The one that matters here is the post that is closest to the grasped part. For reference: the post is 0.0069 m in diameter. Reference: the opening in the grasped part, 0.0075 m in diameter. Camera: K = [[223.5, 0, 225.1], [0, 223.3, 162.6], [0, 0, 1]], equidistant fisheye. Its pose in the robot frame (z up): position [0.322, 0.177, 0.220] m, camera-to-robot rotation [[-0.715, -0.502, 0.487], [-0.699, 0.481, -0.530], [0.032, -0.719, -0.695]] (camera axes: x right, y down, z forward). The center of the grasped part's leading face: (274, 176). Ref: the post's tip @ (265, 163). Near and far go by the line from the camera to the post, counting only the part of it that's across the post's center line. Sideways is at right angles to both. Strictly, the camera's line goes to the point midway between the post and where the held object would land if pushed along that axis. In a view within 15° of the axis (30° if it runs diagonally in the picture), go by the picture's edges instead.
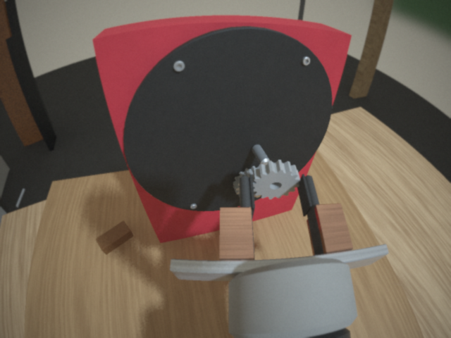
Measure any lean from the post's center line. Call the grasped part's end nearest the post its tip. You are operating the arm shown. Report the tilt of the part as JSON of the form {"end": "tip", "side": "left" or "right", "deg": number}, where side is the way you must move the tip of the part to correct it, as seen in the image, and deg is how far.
{"end": "tip", "side": "left", "deg": 17}
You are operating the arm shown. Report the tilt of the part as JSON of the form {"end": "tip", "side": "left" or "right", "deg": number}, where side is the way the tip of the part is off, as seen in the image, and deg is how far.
{"end": "tip", "side": "right", "deg": 17}
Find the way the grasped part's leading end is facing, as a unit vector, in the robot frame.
[0.70, -0.71, 0.09]
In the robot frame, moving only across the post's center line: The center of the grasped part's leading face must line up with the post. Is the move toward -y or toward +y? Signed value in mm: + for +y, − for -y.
0.0
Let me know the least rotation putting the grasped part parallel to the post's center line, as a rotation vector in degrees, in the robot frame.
[2, 4, 17]
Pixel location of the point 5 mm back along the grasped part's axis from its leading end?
(275, 182)
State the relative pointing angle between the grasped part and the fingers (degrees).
0
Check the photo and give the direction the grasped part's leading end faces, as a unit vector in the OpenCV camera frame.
[0.00, -0.76, 0.66]
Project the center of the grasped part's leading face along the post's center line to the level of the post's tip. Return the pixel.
(266, 162)
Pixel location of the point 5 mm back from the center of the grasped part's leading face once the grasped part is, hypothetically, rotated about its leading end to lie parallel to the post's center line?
(277, 181)
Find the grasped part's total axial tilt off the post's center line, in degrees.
18
